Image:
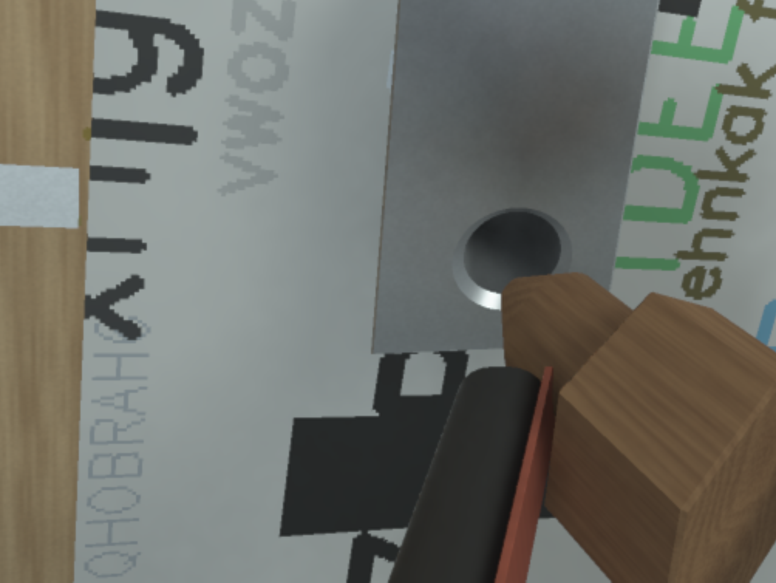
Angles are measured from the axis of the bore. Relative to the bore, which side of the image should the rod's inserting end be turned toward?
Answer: Right
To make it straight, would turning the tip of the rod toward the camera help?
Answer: No
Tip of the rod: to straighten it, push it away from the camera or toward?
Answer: Away
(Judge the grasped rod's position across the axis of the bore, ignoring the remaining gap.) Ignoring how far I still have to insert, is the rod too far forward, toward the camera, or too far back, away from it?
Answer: It's too far forward.
